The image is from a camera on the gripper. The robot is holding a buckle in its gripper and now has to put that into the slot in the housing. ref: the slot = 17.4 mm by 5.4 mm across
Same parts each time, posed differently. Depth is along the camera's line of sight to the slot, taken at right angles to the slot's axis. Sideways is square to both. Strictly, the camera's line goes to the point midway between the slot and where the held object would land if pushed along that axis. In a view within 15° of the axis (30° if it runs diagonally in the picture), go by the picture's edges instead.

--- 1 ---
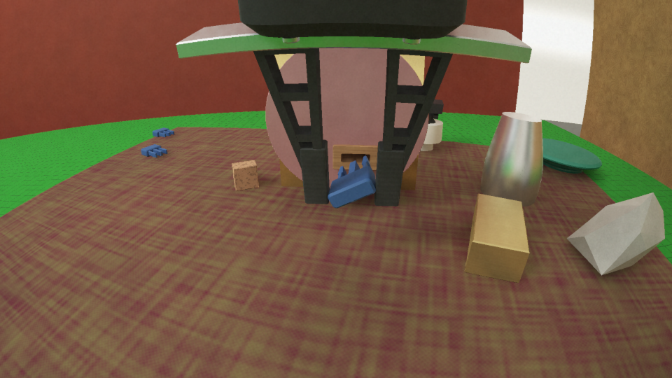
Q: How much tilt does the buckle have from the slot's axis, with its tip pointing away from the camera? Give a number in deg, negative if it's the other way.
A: -1.7

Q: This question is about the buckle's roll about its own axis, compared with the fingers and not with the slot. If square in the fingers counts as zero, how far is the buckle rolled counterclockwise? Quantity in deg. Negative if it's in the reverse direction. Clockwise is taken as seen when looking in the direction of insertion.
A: 27.3
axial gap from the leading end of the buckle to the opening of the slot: 22 mm

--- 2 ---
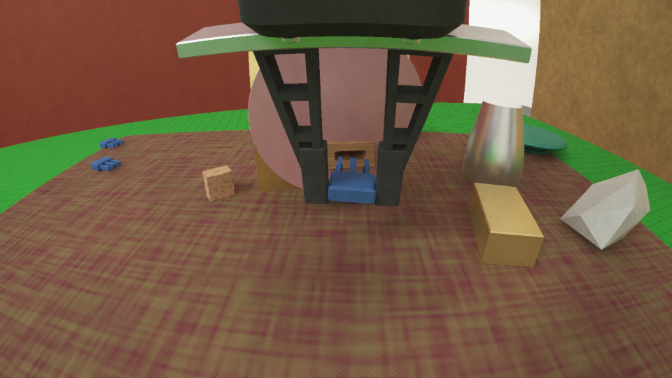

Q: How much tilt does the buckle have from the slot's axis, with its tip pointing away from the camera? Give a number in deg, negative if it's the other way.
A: -0.2

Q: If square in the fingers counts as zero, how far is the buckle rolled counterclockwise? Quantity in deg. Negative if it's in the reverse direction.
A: -3.6
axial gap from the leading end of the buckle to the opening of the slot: 9 mm
